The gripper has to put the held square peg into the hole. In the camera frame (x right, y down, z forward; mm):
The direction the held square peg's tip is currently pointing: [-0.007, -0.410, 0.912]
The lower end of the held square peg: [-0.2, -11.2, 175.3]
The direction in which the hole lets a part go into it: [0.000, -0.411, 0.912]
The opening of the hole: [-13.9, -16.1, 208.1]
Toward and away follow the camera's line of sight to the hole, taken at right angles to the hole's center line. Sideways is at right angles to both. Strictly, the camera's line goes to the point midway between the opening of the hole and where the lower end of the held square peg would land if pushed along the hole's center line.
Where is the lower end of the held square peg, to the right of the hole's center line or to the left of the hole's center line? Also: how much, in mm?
right, 13 mm

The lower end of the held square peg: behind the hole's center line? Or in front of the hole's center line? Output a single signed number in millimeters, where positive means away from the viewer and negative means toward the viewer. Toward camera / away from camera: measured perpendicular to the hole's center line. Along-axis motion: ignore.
-10

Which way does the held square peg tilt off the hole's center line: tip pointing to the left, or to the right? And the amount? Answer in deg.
0 degrees
